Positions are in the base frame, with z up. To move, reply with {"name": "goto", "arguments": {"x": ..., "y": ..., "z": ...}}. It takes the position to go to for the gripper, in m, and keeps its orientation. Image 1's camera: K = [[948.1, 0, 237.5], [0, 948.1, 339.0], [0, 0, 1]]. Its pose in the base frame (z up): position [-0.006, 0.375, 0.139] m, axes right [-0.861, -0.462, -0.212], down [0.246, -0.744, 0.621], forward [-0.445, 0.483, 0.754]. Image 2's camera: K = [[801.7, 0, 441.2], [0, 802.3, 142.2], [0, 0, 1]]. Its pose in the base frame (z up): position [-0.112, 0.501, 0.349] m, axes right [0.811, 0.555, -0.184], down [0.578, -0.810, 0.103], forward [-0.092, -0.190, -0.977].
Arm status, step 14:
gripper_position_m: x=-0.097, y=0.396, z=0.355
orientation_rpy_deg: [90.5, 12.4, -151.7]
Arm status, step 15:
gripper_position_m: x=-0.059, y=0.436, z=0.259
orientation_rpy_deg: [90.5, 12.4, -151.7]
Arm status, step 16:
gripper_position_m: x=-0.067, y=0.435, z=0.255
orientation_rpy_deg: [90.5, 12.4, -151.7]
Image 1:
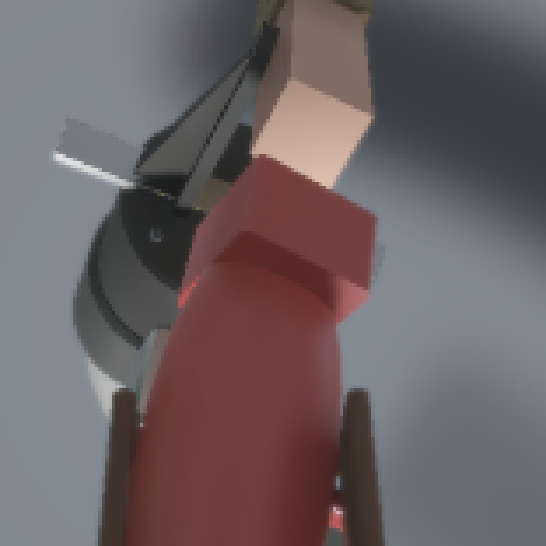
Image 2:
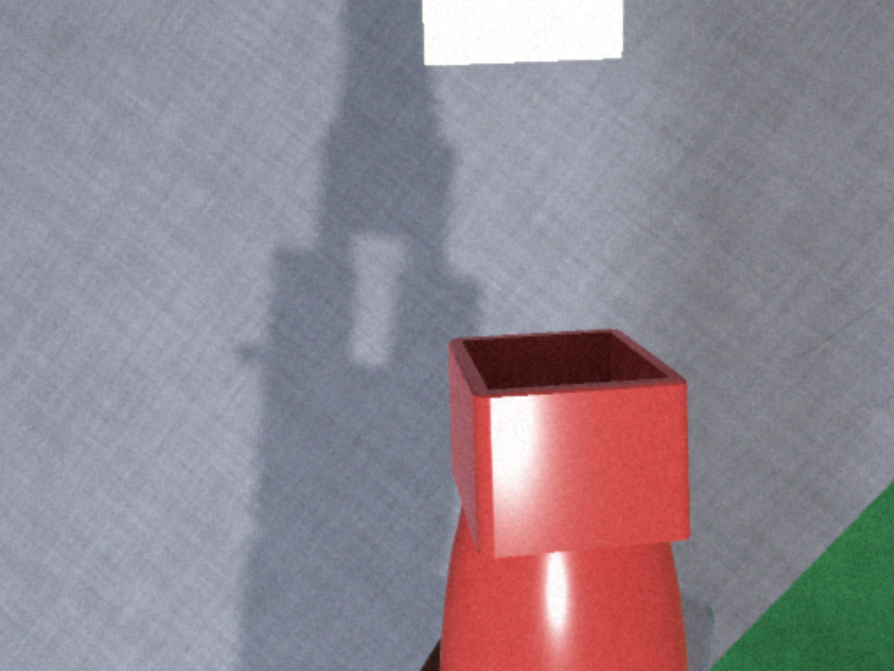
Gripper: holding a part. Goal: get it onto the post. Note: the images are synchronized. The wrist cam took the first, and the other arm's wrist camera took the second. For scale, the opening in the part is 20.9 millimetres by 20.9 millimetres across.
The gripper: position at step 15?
x=-0.059, y=0.436, z=0.259
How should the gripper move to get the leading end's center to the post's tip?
{"name": "goto", "arguments": {"x": -0.093, "y": 0.464, "z": 0.264}}
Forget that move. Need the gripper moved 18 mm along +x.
{"name": "goto", "arguments": {"x": -0.049, "y": 0.435, "z": 0.255}}
